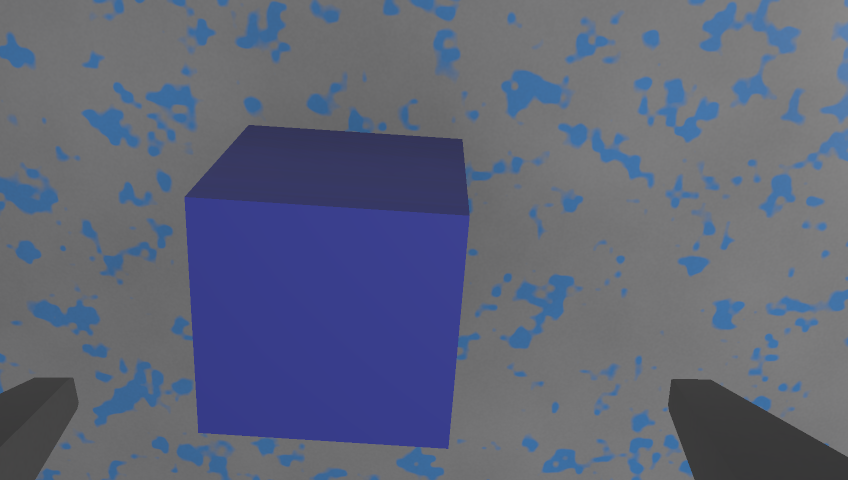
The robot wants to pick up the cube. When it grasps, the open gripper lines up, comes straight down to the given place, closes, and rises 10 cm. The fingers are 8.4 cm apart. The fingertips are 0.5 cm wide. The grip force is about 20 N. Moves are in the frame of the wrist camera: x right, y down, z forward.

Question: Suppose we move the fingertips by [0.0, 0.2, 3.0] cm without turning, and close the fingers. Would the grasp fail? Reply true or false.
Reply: true

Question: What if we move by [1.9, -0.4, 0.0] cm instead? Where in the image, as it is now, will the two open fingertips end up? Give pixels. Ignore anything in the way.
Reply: [208, 364] and [803, 365]
